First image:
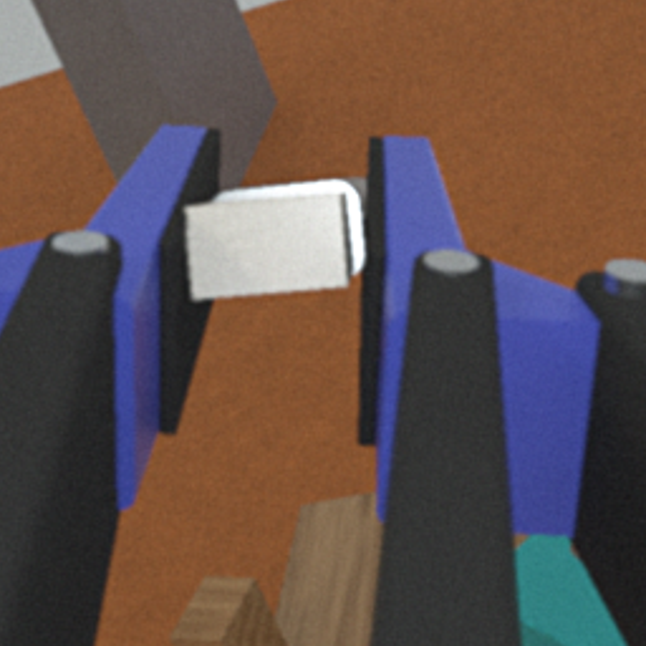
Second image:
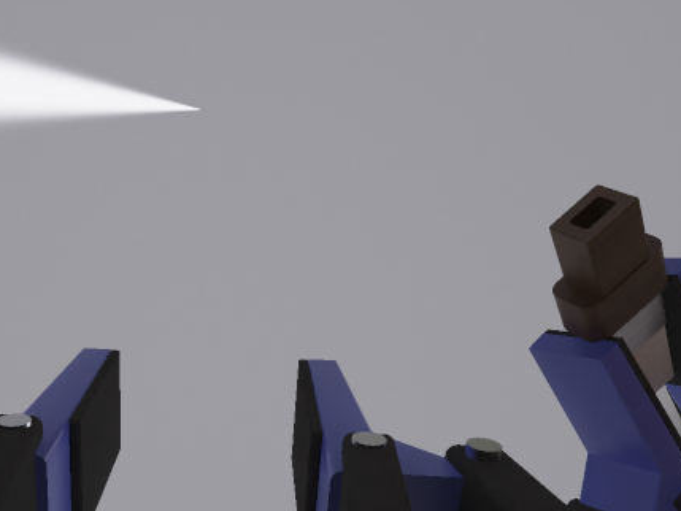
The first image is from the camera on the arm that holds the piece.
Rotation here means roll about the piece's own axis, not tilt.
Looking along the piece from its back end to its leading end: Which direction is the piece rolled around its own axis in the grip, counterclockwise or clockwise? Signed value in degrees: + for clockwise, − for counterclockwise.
-8.1

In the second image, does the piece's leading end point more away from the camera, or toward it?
toward

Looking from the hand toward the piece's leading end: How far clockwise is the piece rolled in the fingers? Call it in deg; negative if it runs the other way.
-8.1
